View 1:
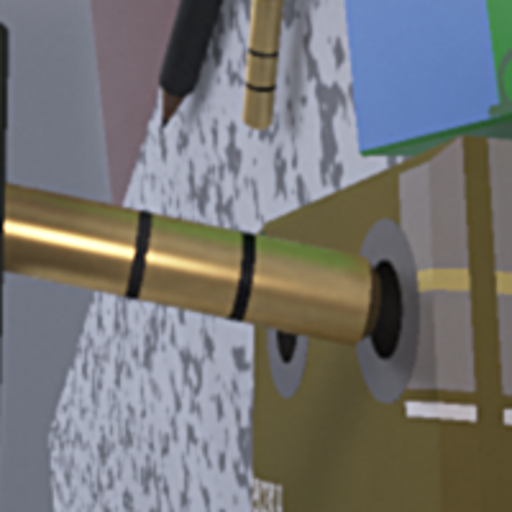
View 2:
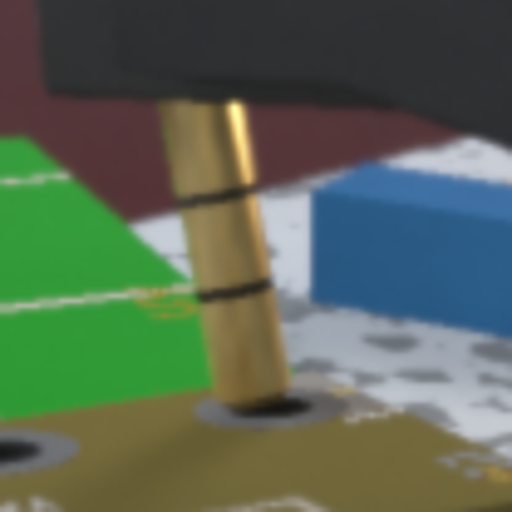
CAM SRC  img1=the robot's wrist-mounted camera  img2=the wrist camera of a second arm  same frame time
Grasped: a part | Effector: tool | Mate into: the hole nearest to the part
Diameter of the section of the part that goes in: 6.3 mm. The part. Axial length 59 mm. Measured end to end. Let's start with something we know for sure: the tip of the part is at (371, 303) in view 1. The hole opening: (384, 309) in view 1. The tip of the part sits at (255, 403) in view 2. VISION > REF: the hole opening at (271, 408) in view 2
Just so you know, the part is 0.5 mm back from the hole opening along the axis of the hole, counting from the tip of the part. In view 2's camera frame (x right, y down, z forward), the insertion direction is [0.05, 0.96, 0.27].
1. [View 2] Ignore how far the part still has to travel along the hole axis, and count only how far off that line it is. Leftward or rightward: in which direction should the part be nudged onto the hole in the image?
Rightward
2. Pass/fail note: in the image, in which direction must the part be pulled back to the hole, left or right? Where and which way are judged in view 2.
Right
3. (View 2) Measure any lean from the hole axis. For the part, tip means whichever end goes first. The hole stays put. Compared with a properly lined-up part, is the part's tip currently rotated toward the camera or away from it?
The tip is rotated 4° toward the camera.
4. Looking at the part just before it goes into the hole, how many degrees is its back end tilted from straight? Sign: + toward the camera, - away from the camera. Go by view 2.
-4°
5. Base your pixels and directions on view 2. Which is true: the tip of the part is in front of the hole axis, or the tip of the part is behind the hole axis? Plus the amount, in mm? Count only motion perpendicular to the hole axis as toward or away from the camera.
0 mm
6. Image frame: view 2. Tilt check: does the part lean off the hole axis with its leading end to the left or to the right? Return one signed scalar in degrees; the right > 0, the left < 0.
+8
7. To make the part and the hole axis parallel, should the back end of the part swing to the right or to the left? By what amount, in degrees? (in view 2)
right, 8°
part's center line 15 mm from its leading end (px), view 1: (164, 260)
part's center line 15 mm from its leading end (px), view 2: (221, 218)
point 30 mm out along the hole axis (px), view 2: (256, 29)
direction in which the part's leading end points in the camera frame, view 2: [0.19, 0.96, 0.20]
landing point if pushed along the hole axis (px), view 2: (255, 409)
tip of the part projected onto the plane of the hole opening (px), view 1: (378, 304)
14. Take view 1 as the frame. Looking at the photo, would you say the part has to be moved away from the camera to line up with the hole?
No
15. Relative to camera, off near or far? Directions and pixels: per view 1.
Far
